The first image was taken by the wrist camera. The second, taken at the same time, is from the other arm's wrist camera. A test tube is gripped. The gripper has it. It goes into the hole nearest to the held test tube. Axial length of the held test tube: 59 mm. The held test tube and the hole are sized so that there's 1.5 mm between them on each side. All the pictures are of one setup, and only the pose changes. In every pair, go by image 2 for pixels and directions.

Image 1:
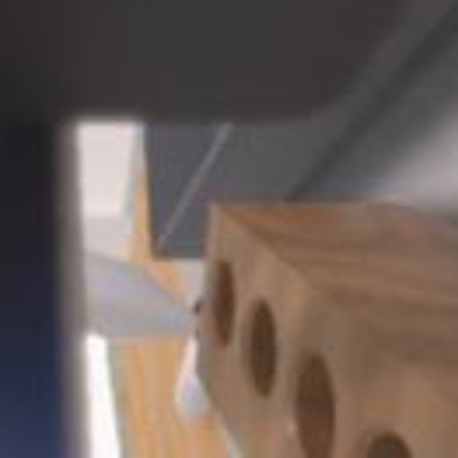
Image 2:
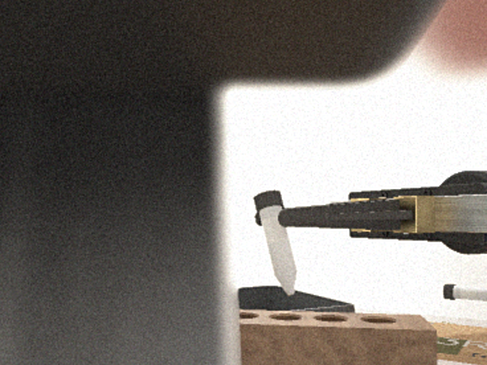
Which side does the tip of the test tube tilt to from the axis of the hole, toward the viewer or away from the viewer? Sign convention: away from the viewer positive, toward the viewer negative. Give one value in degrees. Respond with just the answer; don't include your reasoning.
-16

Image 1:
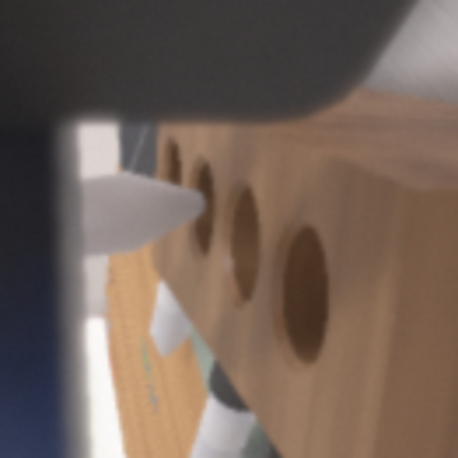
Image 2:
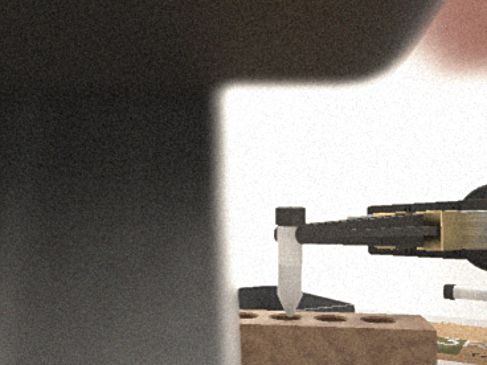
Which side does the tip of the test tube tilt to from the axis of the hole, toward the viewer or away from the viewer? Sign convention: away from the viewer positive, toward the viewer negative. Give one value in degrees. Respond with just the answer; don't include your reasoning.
+6

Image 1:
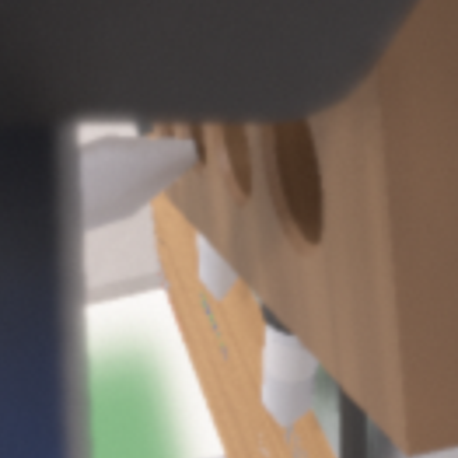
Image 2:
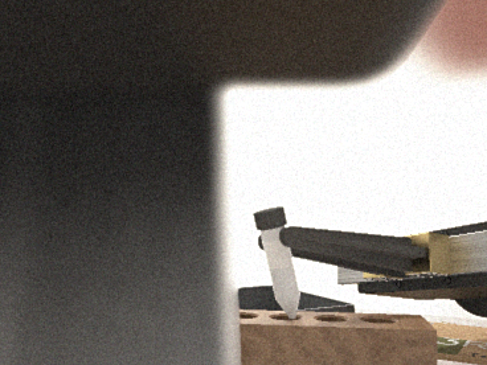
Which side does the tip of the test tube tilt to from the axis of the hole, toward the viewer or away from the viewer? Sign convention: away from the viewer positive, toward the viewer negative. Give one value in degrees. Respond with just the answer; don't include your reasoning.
+7
